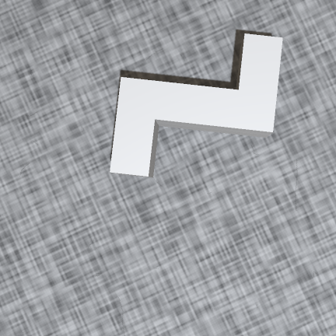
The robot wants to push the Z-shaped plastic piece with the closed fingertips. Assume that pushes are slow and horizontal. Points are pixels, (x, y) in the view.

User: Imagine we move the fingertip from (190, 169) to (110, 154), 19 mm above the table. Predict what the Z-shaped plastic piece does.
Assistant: It slides, and turns clockwise by about 20° (seen from above).
